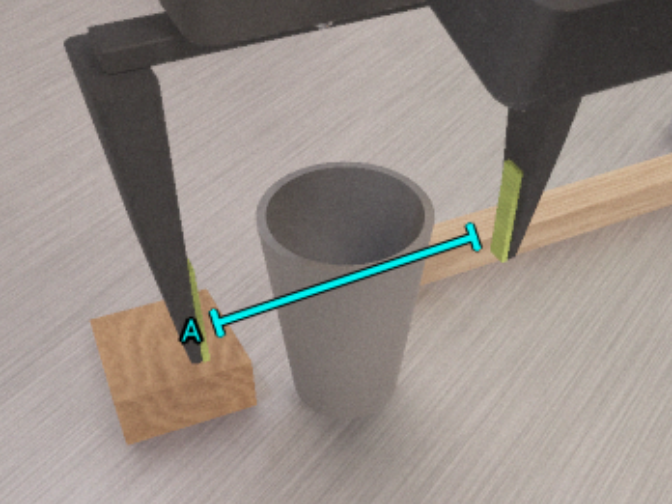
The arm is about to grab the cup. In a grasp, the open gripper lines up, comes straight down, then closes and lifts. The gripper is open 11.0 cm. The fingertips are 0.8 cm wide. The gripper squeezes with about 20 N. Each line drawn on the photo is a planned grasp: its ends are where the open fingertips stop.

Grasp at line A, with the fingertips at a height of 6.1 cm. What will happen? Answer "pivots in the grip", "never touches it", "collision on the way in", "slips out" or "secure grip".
secure grip
